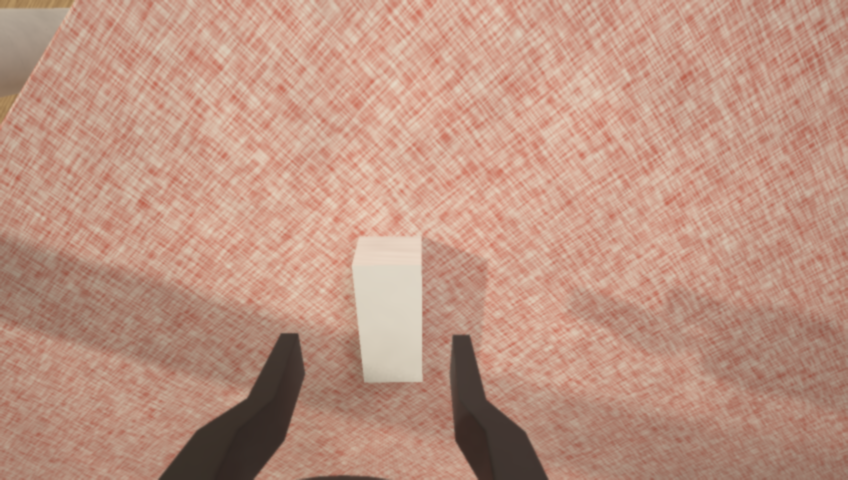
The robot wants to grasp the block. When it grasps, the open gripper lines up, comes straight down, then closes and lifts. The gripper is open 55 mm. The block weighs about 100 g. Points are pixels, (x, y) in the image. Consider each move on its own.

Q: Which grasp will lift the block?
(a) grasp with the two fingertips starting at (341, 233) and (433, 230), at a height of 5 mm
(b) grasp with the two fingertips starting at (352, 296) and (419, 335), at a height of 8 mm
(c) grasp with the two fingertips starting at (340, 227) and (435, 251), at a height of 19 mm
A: (a)

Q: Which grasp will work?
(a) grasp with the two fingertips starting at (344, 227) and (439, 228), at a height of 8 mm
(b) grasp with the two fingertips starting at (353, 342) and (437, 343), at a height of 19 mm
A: (b)

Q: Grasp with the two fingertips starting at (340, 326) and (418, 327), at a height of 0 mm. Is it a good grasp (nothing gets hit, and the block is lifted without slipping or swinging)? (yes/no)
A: no

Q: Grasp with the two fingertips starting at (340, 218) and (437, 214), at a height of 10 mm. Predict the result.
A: The fingers miss it, and close on air.

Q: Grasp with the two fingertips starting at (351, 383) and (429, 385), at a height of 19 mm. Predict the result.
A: The fingers miss it, and close on air.

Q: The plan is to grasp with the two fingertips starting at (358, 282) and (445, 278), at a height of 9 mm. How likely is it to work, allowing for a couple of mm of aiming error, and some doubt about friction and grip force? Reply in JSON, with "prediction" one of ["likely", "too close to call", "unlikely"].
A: {"prediction": "too close to call"}
